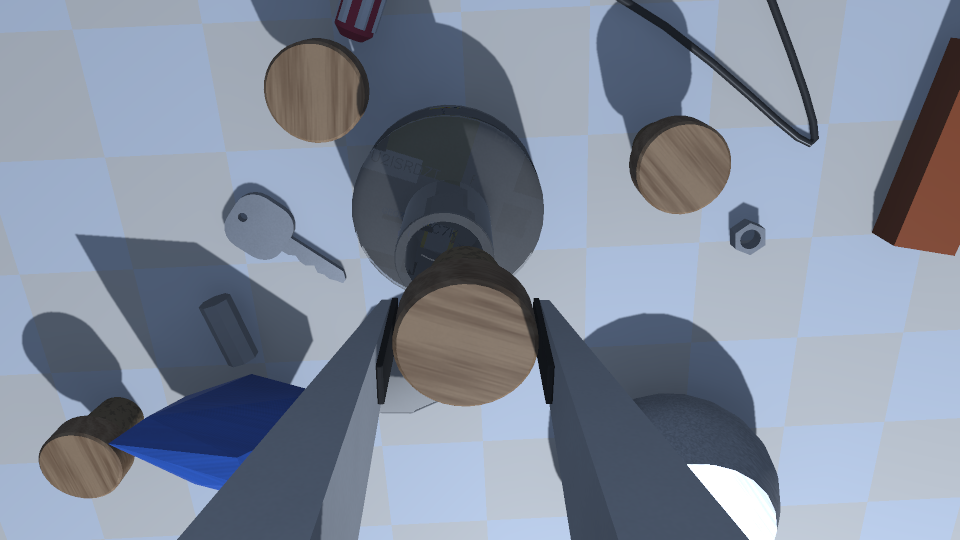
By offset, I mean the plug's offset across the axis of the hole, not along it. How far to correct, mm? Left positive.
7 mm
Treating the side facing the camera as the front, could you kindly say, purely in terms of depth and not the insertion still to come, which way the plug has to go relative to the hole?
Toward the back
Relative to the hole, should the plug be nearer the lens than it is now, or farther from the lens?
Farther
